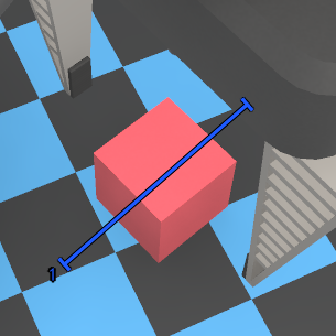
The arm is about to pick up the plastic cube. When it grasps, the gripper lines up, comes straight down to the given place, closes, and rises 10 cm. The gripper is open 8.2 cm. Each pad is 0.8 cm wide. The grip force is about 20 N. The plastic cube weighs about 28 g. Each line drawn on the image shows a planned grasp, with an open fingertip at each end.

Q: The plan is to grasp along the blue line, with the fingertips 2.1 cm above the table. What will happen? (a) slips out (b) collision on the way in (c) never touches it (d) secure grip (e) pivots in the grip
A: d
